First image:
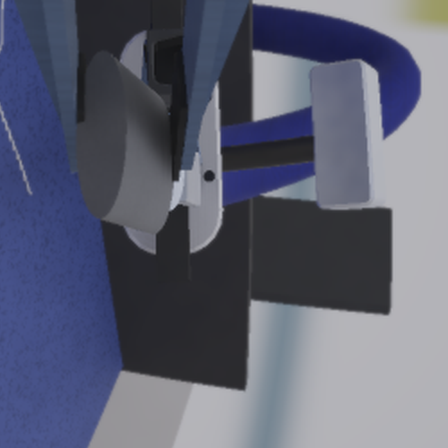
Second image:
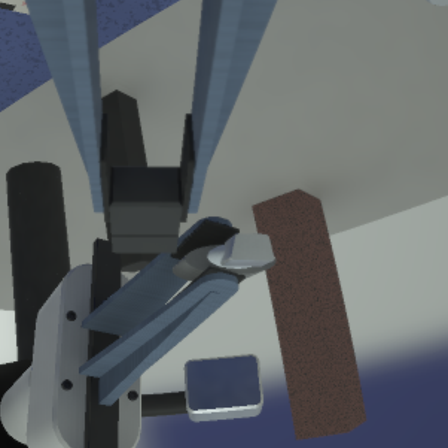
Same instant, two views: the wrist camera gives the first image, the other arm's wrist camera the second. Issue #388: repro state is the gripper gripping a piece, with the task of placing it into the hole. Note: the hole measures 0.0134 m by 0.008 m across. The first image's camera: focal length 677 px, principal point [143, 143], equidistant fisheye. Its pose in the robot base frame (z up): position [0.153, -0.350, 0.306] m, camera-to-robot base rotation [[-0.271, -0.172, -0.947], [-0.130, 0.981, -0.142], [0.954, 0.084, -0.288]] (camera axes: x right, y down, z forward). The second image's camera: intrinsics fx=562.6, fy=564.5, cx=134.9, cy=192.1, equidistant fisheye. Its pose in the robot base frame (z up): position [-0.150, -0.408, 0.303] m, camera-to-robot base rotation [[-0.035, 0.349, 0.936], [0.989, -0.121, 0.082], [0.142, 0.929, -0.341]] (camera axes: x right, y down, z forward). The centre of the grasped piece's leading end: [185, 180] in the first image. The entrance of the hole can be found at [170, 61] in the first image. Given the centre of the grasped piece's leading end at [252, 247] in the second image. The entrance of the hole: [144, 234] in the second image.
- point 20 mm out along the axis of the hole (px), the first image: [169, 36]
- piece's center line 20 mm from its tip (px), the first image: [157, 164]
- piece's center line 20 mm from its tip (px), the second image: [233, 258]
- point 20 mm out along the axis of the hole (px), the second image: [143, 267]
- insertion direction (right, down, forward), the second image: [0.00, -0.56, -0.83]
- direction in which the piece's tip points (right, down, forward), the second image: [0.09, -0.27, -0.96]
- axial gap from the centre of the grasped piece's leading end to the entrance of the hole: 2.3 mm
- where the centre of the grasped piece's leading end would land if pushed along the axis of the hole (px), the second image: [254, 243]
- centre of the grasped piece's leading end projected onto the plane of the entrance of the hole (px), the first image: [185, 181]

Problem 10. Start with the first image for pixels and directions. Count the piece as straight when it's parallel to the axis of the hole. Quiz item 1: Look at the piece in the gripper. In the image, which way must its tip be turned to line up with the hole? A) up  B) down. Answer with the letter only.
A

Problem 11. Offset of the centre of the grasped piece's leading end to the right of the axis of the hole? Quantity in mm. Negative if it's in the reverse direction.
3.4

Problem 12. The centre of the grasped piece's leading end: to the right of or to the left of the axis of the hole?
right

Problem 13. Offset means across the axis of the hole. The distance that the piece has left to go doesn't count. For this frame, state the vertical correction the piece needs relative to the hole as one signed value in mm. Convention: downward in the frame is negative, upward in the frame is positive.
+30.0 mm

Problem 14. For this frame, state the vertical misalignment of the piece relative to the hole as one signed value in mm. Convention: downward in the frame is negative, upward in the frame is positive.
-30.0 mm

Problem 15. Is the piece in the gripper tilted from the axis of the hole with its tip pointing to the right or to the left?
right
